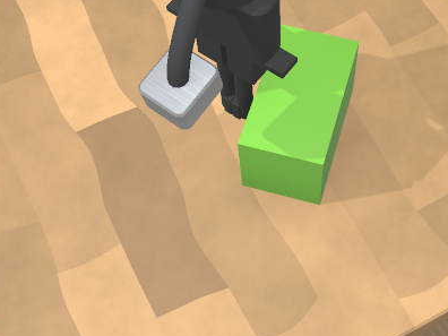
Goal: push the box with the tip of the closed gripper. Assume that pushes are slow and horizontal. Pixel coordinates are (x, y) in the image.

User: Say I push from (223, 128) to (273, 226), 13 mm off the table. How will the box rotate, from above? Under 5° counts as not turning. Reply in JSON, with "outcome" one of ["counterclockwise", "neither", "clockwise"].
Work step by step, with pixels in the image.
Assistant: In the image, it goes mostly down.
The center of mass is at (300, 114). Projected to the push's height, it's at (299, 127).
The push's line passes left of the center of mass.
Pushing down, left of the center of mass, turns it counterclockwise.
Answer: {"outcome": "counterclockwise"}
